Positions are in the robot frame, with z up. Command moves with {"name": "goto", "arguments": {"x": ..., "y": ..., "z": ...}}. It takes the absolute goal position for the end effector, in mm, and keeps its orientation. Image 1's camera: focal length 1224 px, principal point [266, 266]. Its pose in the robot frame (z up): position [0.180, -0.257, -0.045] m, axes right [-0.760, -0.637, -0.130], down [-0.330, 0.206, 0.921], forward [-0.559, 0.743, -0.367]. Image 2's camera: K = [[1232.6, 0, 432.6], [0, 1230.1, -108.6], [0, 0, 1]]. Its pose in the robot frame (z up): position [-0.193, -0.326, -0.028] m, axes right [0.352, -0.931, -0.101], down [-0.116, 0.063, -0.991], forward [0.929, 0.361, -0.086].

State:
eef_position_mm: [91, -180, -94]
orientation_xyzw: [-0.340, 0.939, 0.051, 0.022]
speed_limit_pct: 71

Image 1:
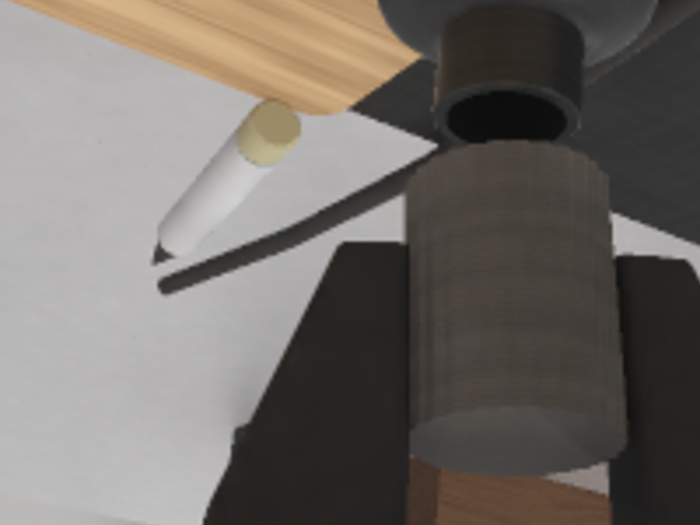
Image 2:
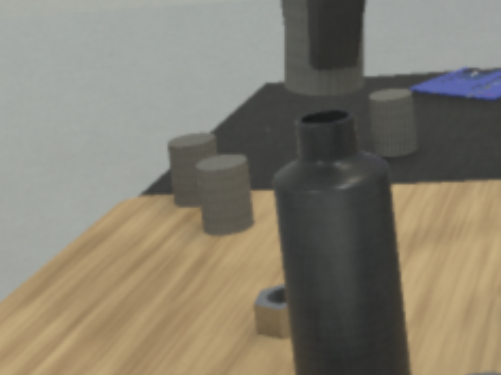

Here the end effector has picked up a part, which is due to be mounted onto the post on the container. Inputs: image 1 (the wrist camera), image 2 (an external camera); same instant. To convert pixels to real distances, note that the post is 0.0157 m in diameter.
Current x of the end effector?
91 mm

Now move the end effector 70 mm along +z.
{"name": "goto", "arguments": {"x": 91, "y": -180, "z": -24}}
